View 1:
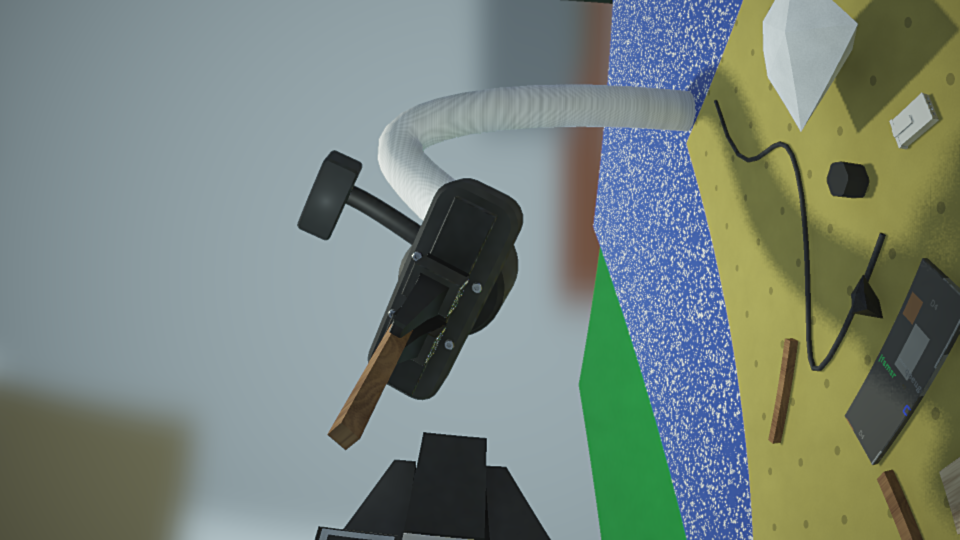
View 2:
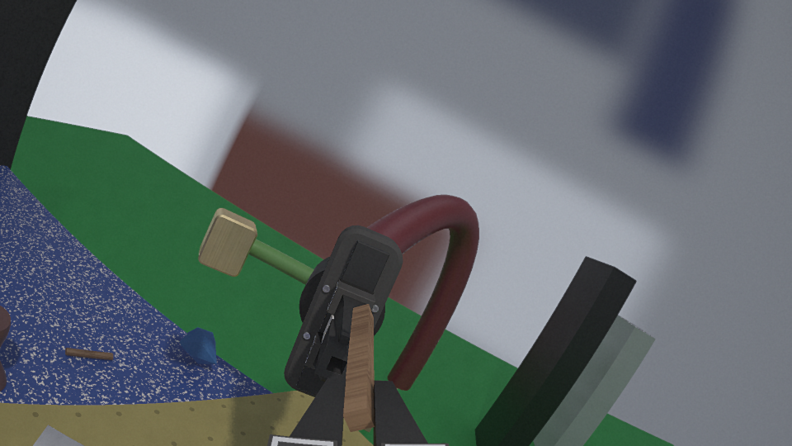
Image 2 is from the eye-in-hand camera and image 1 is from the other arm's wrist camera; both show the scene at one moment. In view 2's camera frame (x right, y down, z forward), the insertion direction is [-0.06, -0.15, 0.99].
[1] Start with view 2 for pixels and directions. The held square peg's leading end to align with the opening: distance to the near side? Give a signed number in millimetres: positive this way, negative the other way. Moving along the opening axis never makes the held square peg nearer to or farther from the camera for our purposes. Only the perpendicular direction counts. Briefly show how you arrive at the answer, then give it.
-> View 2: leading end at [363, 313], opening at [336, 365]
View 1: leading end at [343, 436], opening at [453, 458]
Let g be the gap along the axis, d the offset away from view 2's camera, and s the offset to the right in view 2
s ≈ 10.4 mm
In view 2 it looks -25.7 mm out along the axis: 0.47 g + 0.88 d - 0.05 s = -25.7
In view 1 it looks 2.0 mm out along the axis: 0.66 g - 0.21 d - 0.72 s = 2.0
Solving: g = 4.5 mm, d = -31.0 mm
Final answer: -31.0
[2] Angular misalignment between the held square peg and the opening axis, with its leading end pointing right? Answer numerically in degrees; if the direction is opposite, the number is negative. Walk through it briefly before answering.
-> Leading end at [363, 313]
50 mm back along its center line: [360, 370]
If it were straight, that would be at [362, 363]
The difference has a component of 1.4 px left
At about 2.89 px/mm, that's 1.4 / 2.89 = 0.5 mm
Its back end leans asin(0.5 / 50) = 1° that way, so its leading end points right
Final answer: 1
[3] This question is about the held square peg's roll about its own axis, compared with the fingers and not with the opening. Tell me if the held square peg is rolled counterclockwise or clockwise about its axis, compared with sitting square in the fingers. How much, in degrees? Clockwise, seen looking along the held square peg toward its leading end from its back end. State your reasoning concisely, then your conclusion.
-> Across its leading end, its midline runs from [355, 315] to [371, 310]
Square in the fingers, that would run from [355, 312] to [371, 313]
So it's rolled about 21° counterclockwise
Final answer: 21 degrees counterclockwise
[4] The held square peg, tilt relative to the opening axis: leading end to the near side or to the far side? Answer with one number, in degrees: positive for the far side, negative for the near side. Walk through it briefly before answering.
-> If it were straight, the held square peg would be seen about 20° from end-on
It's seen about 24° from end-on
Its back end leans 24 - 20 = 4° to the far side, so its leading end points to the near side
Final answer: -4
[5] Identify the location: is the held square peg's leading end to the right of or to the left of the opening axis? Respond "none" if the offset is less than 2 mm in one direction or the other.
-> Right
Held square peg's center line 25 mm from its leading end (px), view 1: [366, 392]
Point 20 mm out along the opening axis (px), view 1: [457, 417]
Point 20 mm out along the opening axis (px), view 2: [334, 386]
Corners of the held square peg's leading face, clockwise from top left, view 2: [353, 308], [368, 303], [373, 317], [358, 322]
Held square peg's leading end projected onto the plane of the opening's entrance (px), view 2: [363, 309]
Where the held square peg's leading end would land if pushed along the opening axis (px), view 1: [339, 446]
